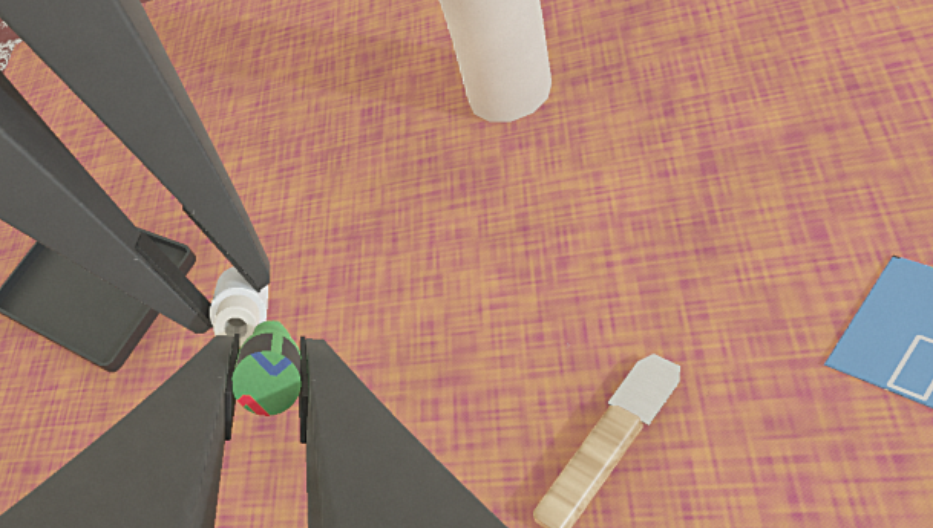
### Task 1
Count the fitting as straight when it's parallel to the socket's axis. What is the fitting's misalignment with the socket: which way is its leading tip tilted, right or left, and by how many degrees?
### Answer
Right, 1.9 degrees
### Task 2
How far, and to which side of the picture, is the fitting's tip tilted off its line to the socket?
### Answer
1.9° to the right
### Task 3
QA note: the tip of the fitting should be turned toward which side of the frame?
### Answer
Left
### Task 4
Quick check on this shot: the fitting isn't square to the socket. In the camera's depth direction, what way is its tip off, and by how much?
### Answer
Away from the camera, 6.4°
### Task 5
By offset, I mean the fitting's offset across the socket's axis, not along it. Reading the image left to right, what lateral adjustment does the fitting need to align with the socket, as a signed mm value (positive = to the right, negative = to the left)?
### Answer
-8 mm
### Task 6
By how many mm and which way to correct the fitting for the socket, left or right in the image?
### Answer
8 mm left
